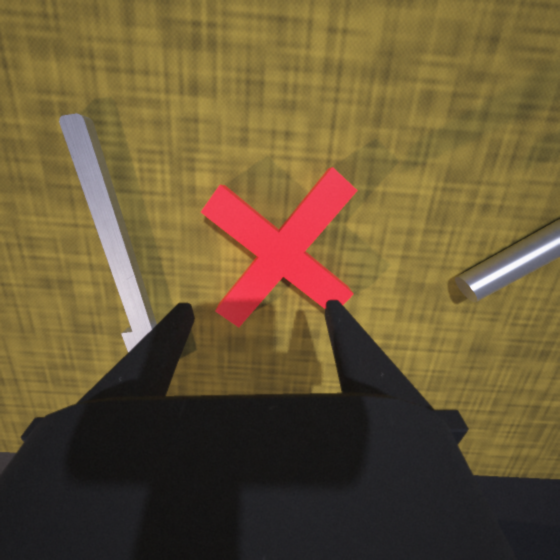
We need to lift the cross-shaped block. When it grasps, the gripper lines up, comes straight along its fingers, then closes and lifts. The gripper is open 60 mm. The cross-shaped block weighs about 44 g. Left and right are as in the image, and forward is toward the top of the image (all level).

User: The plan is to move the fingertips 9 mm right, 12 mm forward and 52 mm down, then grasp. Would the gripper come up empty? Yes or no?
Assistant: No

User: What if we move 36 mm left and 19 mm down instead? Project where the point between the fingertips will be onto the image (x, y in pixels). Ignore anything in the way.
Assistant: [192, 294]
